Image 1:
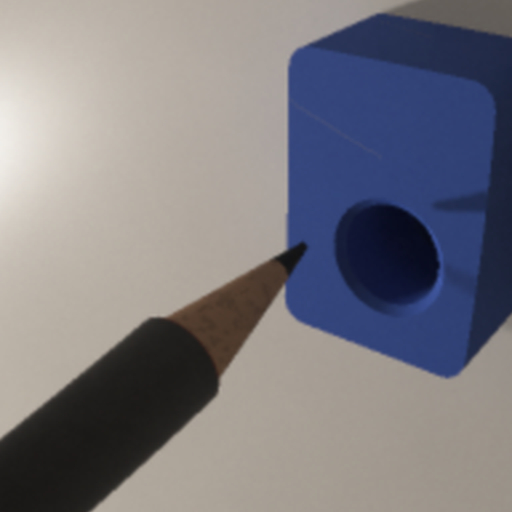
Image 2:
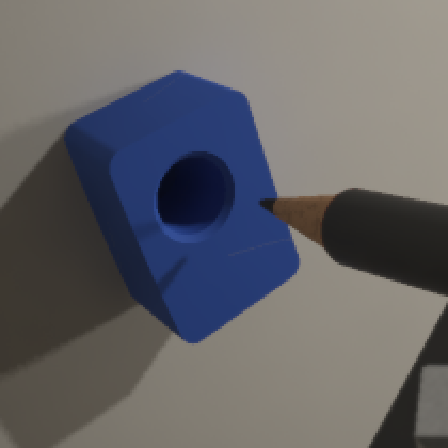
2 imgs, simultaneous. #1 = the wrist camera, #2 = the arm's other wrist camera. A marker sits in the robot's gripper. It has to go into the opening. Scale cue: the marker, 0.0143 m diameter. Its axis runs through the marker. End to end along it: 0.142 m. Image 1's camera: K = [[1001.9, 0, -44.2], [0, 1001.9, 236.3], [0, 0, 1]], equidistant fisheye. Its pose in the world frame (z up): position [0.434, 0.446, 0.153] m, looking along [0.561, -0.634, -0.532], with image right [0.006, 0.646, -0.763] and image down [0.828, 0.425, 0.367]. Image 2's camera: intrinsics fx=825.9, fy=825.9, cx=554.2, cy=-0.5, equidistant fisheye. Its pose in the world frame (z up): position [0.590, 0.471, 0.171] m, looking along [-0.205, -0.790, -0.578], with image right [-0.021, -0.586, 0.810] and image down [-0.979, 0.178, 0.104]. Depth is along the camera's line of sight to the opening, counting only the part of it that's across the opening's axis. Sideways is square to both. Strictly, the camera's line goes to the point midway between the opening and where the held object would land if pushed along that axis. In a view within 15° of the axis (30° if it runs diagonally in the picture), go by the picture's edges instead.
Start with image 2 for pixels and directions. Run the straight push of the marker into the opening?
Not yet. Swing the marker's tail end 6 degrees down in the image and 7 degrees away from the camera, pivoting on its leading end. Shift the marker 5.8 mm down in the image and 8.6 mm toward the camera. Then slide it straight in.
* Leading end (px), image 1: x=303, y=245
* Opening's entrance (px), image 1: x=387, y=258
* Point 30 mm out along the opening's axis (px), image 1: x=283, y=343
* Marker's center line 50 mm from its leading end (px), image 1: x=83, y=443
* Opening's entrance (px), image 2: x=195, y=197
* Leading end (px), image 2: x=261, y=202
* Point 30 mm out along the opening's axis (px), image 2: x=277, y=243
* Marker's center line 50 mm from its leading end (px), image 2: x=424, y=245
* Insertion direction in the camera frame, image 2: [-0.81, -0.10, 0.58]
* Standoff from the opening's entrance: 9.8 mm
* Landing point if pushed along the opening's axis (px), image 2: x=236, y=189
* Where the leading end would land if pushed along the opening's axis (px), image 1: x=336, y=222

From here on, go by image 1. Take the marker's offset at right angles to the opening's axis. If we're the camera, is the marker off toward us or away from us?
away from us

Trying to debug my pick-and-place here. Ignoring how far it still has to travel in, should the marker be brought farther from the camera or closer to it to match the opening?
Closer
